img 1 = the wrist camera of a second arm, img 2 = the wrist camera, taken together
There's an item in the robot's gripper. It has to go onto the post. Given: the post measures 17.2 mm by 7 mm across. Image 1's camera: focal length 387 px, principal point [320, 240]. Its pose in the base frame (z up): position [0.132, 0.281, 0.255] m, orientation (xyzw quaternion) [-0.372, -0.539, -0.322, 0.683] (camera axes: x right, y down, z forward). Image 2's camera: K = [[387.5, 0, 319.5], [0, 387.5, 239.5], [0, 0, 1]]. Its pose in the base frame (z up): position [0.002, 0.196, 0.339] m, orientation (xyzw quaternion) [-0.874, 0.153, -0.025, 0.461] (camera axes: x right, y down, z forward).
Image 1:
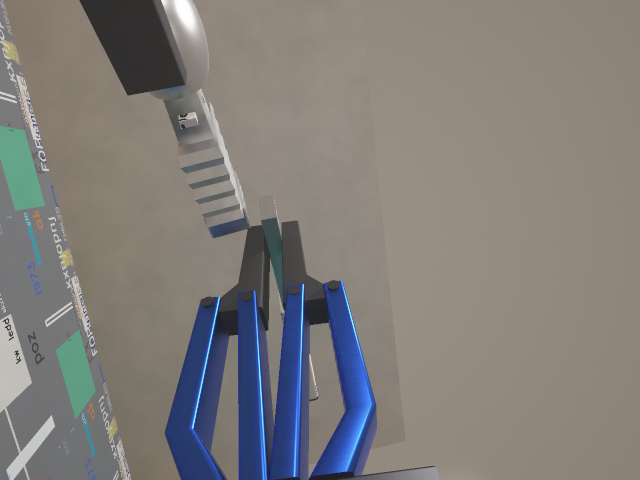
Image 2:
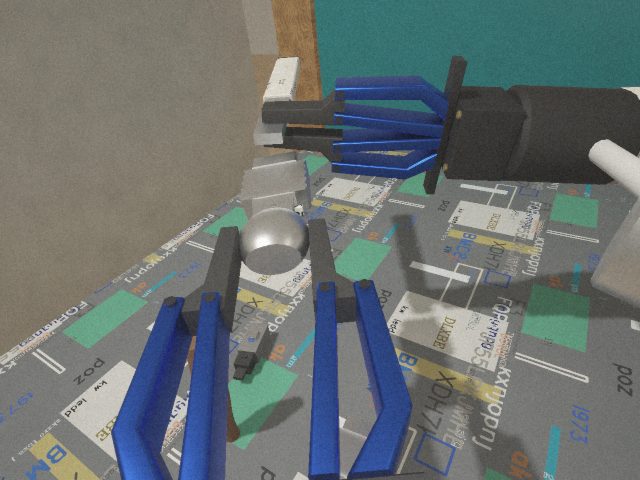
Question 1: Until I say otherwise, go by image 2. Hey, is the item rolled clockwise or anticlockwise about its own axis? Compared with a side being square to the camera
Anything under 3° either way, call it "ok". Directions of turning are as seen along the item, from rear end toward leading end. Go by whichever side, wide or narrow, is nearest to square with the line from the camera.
anticlockwise

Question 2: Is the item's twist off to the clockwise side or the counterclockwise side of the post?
counterclockwise

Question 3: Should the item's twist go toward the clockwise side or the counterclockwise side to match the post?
clockwise

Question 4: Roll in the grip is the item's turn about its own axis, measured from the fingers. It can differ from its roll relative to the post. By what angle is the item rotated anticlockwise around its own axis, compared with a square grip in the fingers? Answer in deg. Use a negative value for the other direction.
6

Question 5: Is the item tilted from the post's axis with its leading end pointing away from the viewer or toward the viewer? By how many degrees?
0°

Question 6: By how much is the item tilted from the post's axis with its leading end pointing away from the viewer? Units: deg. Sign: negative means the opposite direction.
0

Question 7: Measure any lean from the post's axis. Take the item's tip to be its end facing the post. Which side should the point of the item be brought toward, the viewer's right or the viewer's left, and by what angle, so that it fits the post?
The viewer's right, 4°

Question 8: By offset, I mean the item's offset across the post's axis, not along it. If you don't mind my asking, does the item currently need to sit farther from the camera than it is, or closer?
closer

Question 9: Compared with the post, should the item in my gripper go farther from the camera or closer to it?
It should go closer to the camera.

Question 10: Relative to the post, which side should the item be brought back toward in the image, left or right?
Left

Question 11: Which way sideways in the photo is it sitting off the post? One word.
right

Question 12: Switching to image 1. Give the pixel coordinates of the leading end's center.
[227, 213]

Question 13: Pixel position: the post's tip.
[267, 206]

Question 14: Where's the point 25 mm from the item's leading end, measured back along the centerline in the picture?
[209, 165]

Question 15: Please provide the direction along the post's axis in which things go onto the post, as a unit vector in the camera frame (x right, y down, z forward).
[0.09, 0.74, 0.67]

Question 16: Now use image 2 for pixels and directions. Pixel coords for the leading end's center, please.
[277, 166]

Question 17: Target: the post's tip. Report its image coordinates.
[268, 139]

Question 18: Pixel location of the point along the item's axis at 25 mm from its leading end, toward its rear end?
[276, 188]

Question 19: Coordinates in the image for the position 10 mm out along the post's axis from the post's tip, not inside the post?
[266, 146]

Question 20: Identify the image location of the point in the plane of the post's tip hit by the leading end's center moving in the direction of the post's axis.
[278, 163]

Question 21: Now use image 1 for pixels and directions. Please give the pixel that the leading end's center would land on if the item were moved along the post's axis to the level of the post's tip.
[229, 218]
